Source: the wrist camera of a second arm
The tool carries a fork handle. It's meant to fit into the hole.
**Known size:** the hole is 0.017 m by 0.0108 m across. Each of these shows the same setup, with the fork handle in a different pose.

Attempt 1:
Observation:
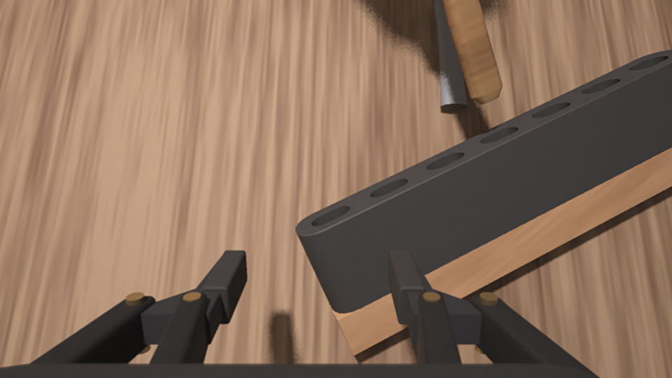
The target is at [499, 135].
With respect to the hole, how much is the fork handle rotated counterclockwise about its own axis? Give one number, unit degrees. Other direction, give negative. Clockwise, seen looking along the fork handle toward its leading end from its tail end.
0.0
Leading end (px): [489, 100]
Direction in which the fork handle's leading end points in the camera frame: [0.37, 0.88, 0.29]
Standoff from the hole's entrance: 15.7 mm

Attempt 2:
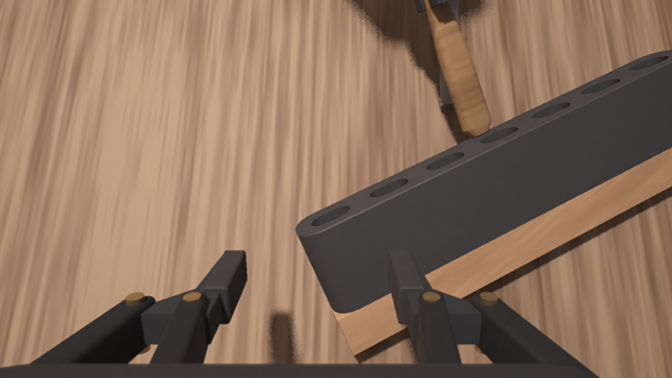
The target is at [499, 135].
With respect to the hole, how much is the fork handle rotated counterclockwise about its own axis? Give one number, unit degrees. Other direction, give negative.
0.0
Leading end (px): [479, 133]
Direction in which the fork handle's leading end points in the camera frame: [0.38, 0.90, 0.20]
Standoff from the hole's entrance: 0.4 mm

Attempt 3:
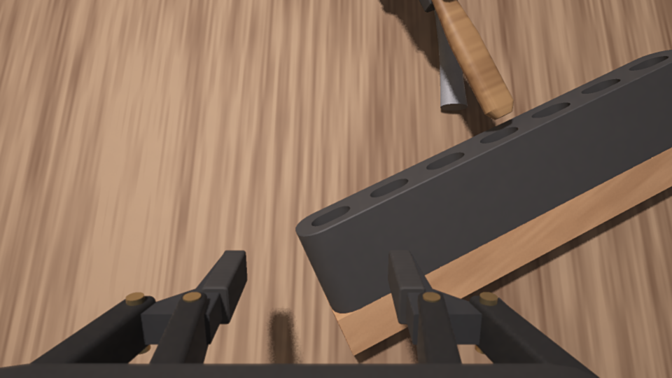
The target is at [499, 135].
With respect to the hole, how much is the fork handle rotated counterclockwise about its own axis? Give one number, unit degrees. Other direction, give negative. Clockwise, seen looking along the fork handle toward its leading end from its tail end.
+7.5
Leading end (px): [503, 115]
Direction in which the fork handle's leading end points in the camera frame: [0.44, 0.90, -0.06]
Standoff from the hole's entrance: 6.1 mm

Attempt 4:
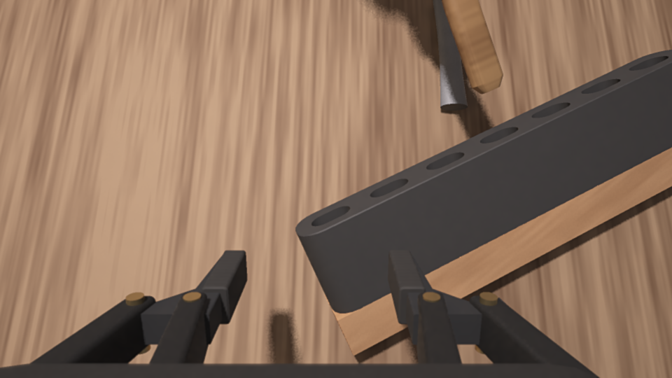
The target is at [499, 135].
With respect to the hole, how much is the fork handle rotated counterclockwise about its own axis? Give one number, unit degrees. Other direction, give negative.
0.0
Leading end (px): [490, 90]
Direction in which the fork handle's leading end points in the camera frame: [0.39, 0.90, 0.19]
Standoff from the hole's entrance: 19.4 mm

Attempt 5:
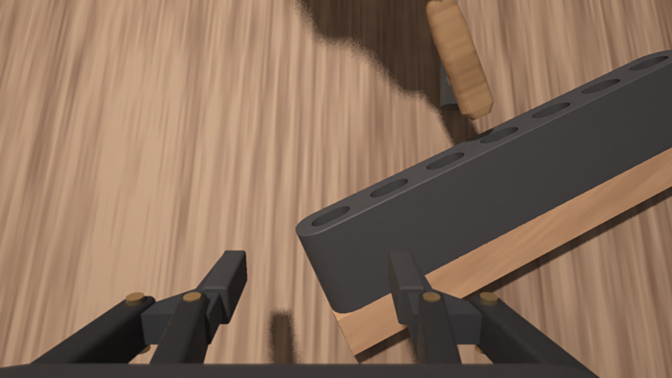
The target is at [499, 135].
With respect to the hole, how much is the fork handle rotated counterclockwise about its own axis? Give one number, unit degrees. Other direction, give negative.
-9.9
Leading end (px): [480, 116]
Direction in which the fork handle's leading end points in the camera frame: [0.41, 0.88, 0.24]
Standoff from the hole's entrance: 11.1 mm

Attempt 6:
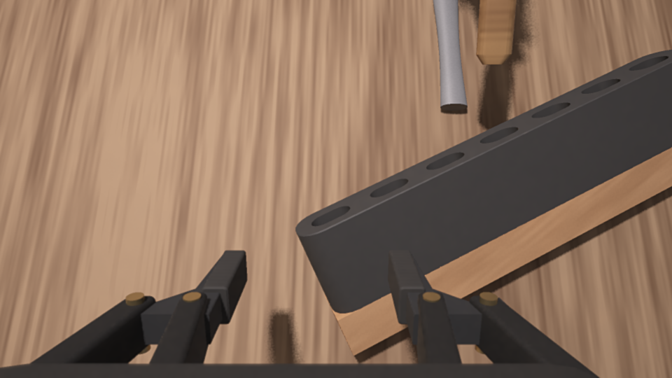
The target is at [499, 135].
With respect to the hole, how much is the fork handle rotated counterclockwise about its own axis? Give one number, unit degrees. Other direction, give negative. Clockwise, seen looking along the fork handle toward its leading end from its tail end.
-31.0
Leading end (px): [492, 64]
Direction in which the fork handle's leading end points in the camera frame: [0.01, 0.96, 0.26]
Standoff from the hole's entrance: 28.0 mm

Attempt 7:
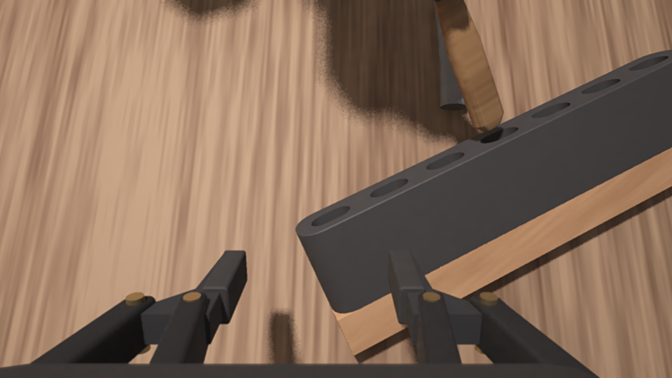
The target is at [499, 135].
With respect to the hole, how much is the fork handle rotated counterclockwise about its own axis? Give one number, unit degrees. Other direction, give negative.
-0.7
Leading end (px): [491, 126]
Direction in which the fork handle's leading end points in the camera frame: [0.44, 0.79, 0.43]
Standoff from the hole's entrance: 4.5 mm

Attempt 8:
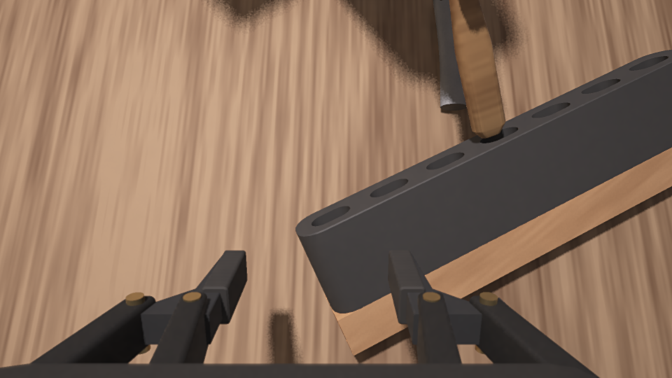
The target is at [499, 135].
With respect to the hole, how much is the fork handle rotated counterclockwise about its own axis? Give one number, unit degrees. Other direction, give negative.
-12.8
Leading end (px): [490, 134]
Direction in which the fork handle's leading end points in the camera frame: [0.33, 0.84, 0.43]
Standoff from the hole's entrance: 2.1 mm
